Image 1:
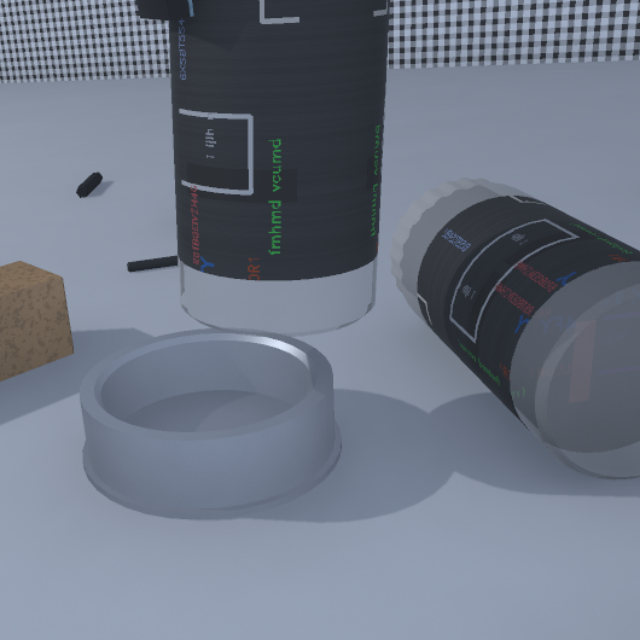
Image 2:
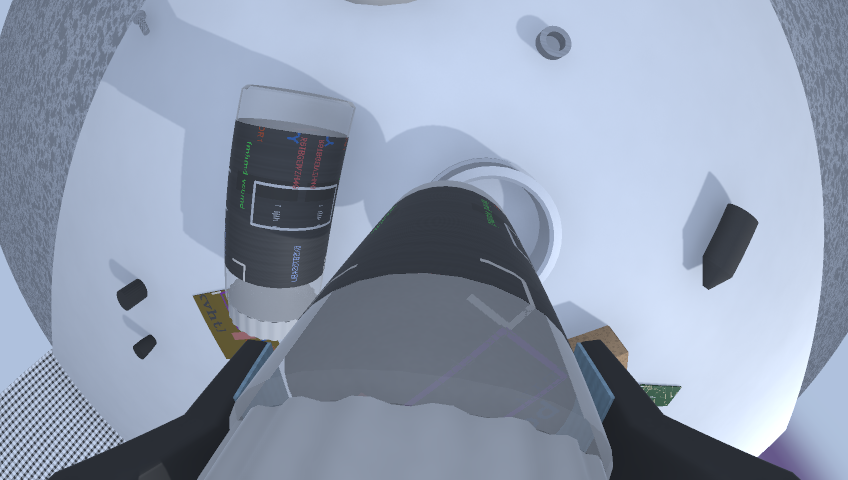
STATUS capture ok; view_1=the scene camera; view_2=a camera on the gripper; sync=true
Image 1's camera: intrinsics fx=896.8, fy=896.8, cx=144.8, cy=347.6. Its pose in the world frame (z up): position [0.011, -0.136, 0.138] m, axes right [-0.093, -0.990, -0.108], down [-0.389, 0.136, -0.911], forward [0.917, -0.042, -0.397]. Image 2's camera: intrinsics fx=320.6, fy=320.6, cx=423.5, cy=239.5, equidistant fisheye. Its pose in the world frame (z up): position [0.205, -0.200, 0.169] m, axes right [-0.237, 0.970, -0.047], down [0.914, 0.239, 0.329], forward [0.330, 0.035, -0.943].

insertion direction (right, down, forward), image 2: [0.05, -0.33, 0.94]
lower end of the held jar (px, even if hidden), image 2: (446, 245)
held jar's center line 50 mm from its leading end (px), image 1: (276, 127)
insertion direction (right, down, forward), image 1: [0.11, 0.91, 0.40]
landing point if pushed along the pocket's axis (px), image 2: (446, 230)

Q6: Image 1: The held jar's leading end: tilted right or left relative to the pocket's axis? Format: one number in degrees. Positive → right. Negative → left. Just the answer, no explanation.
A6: -3

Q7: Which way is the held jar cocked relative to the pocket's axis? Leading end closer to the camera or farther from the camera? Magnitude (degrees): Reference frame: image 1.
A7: closer, 1 degree
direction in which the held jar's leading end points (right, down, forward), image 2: [0.11, -0.33, 0.94]
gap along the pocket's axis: 20.2 mm
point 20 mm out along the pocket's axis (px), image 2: (497, 258)
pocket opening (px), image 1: (204, 377)
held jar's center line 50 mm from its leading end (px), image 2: (439, 307)

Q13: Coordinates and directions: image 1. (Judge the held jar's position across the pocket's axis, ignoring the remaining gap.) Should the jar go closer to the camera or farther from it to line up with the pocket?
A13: Closer

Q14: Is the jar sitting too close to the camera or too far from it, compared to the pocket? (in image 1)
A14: Too far
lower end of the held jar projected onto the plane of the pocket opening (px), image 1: (279, 367)
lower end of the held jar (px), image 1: (276, 304)
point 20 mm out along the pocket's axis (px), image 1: (198, 314)
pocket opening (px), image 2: (490, 242)
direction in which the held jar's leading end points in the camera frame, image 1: [0.05, 0.92, 0.38]
